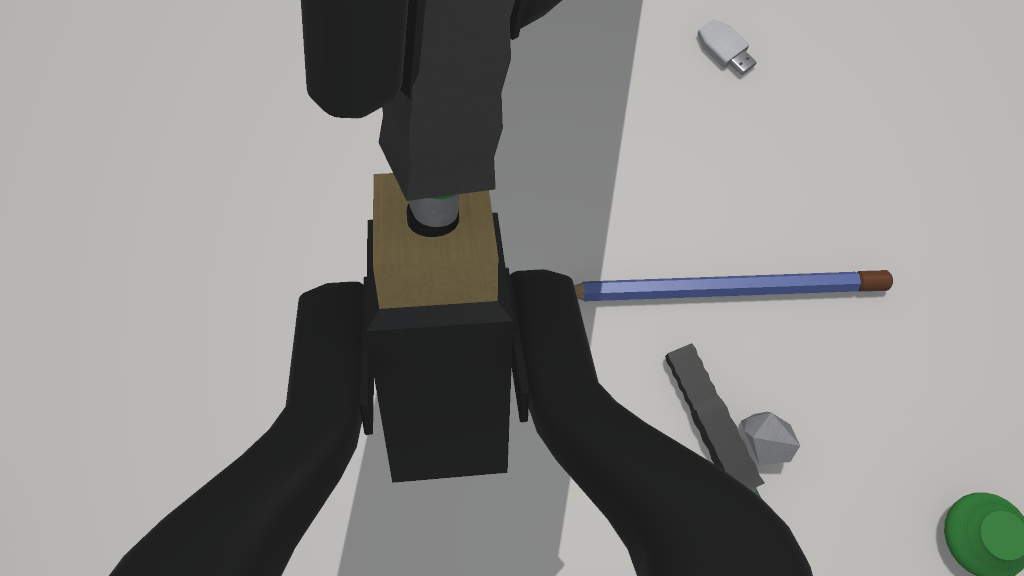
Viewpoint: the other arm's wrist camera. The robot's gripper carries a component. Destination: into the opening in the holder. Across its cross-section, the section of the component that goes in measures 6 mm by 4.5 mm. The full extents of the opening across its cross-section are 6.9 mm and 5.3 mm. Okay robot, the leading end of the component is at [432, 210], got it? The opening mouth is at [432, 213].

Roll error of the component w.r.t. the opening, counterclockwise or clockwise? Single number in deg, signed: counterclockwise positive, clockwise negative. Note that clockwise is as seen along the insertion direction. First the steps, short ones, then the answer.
Across its tip, its midline runs from [411, 212] to [453, 207]
Matched to the opening, that would run from [410, 209] to [454, 210]
So it's rolled about 15° counterclockwise
Final answer: 15
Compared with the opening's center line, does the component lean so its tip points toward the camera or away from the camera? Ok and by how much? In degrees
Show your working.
Tip at [432, 210]
20 mm back along its center line: [444, 21]
If it were straight, that would be at [421, 32]
The difference has a component of 12.7 px away from the camera
At about 6.19 px/mm, that's 12.7 / 6.19 = 2.1 mm
Its back end leans asin(2.1 / 20) = 6° that way, so its tip points toward the camera
Final answer: Toward, 6°
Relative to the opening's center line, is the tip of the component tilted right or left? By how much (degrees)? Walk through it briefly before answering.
Tip at [432, 210]
20 mm back along its center line: [444, 21]
If it were straight, that would be at [421, 32]
The difference has a component of 23.6 px right
At about 11.83 px/mm, that's 23.6 / 11.83 = 2.0 mm
Its back end leans asin(2.0 / 20) = 6° that way, so its tip points left
Final answer: Left, 6°
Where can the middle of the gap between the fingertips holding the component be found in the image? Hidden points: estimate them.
[447, 50]
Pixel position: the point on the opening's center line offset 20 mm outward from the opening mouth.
[421, 38]
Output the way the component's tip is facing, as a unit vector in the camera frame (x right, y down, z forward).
[-0.11, 0.75, 0.65]
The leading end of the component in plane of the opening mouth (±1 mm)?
Yes
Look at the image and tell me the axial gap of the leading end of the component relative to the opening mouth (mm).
0.5 mm
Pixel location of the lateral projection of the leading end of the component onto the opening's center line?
[432, 210]
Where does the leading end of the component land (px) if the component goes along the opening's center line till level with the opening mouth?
[433, 213]
